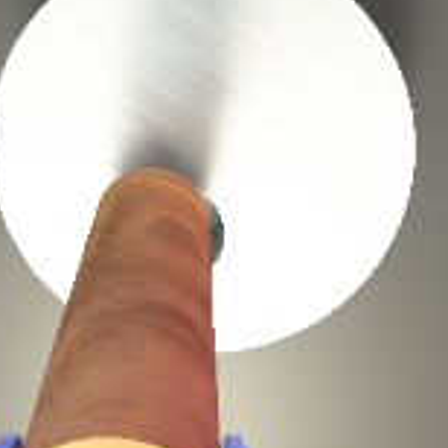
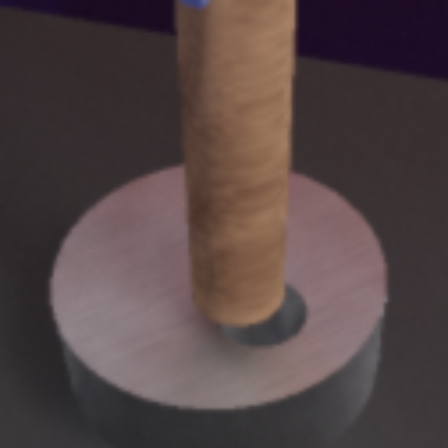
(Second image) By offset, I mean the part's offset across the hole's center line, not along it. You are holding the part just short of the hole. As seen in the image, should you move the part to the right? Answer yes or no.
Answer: Yes
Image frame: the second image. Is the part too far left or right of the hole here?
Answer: left
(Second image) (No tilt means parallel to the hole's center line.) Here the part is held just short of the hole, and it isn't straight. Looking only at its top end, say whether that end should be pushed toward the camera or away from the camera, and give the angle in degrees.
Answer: Toward the camera, 2°
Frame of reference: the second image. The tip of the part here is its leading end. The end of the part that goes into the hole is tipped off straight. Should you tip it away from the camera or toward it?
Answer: away
